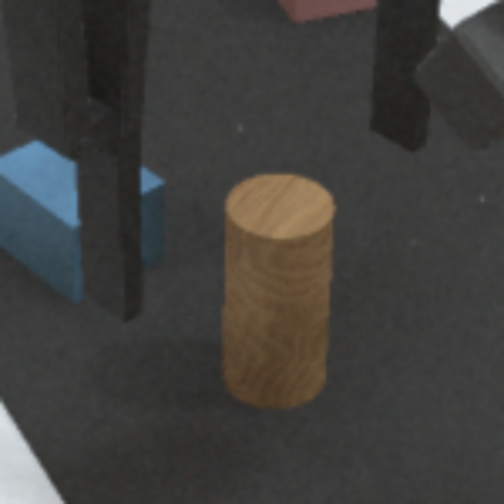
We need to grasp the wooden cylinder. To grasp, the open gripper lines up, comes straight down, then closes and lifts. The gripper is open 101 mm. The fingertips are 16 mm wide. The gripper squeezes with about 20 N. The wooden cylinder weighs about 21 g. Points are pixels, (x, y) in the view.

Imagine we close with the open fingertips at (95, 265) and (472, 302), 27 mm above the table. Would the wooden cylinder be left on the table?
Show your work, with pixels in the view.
Way in: clear.
The fingers overlap it by 30 mm from their tips.
Width at the pads: 27 mm
Once gripped, the pads press on it head-on.
Weight: about 21 g
Center of mass: (277, 292), 7 mm horizontally from the middle of where it's gripped
The pads can hold that.
Answer: No.
